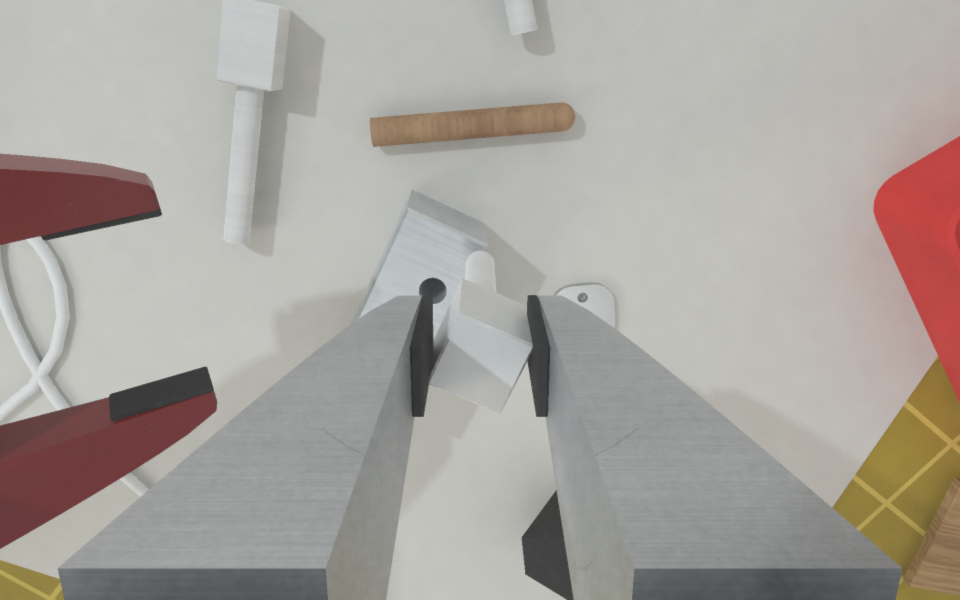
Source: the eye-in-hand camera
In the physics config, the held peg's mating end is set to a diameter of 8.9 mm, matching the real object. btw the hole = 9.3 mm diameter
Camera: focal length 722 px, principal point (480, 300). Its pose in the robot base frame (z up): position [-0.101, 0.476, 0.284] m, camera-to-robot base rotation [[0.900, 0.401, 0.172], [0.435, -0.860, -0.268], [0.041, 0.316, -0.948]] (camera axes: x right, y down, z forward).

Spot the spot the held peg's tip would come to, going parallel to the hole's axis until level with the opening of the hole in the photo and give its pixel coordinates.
(478, 255)

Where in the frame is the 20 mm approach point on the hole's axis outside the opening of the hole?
(431, 310)

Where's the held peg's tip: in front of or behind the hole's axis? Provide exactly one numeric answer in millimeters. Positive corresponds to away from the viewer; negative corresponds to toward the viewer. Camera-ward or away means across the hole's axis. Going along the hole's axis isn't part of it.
-11.7

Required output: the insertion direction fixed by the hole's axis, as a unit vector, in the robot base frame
[0.00, 0.00, -1.00]

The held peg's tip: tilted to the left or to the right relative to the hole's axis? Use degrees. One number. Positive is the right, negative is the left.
2.3

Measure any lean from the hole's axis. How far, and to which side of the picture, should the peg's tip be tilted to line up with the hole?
2.3° to the left

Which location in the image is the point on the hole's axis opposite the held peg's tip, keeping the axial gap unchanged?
(432, 301)

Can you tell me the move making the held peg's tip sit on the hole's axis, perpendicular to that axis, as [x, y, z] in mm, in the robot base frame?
[-8.6, -17.5, 0.0]

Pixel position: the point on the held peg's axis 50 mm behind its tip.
(480, 317)

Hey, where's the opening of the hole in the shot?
(432, 291)

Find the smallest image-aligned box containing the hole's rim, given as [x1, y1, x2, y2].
[418, 277, 446, 304]

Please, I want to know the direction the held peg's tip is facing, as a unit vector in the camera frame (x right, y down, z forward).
[0.00, -0.31, 0.95]

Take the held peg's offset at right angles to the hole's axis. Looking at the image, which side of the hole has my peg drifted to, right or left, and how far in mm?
Right, 15.6 mm

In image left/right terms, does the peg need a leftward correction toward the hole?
Yes

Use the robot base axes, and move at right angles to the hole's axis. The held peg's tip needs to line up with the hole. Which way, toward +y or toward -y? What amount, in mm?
-y, 17.5 mm

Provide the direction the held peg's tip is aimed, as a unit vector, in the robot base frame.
[0.04, 0.01, -1.00]

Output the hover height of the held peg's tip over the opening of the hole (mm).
10.8 mm

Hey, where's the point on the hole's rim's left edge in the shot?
(418, 291)

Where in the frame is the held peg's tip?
(480, 264)

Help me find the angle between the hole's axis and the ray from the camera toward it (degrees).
17.7°
